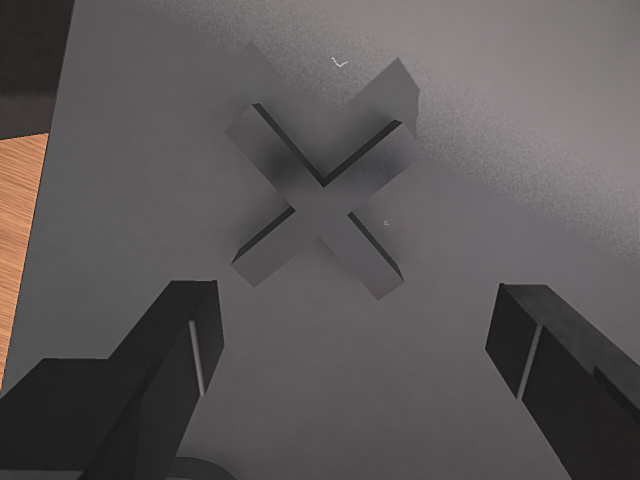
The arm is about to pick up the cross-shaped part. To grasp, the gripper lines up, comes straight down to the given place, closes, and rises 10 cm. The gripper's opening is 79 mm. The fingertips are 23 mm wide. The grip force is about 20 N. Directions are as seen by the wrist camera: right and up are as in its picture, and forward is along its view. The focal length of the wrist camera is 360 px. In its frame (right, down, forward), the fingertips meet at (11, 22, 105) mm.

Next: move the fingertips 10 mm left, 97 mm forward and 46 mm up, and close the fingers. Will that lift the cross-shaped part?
Yes.

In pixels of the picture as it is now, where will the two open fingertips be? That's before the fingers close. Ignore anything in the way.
(251, 197) and (391, 198)
